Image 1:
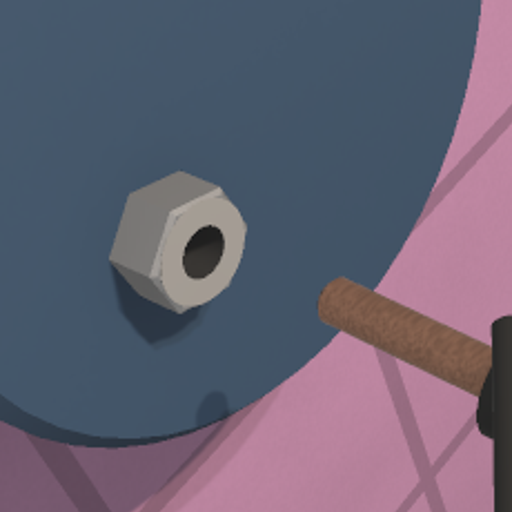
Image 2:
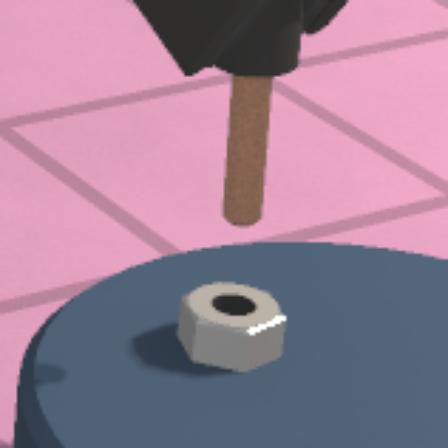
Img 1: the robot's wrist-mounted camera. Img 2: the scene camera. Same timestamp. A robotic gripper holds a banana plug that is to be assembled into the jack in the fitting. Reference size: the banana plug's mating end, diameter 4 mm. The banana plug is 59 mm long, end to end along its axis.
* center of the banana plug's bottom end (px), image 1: [328, 297]
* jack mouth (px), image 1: [203, 252]
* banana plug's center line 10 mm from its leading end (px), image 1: [427, 344]
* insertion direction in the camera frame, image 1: [-0.85, -0.35, 0.40]
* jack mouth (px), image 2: [233, 305]
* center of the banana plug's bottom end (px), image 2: [241, 220]
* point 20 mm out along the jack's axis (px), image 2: [254, 133]
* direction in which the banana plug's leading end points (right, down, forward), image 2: [0.01, 0.91, 0.42]
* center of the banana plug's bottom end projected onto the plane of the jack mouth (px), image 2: [230, 316]
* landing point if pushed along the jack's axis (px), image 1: [225, 252]

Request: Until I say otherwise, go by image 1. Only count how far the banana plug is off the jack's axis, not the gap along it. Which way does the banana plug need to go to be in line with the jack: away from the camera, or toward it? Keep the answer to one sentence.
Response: It needs to go toward the camera.

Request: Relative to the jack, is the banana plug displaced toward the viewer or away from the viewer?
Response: Away from the viewer

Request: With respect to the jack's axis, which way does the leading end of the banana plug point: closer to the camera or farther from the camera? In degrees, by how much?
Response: closer, 1.3°

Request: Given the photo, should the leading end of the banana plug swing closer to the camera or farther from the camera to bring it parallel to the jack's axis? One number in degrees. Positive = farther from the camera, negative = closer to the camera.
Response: +1.3

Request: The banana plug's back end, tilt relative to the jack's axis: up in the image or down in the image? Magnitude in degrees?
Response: down, 1.9°

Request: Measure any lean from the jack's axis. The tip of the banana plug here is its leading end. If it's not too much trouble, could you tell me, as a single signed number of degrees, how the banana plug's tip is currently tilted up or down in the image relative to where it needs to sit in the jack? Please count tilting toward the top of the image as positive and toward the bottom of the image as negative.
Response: +1.9°
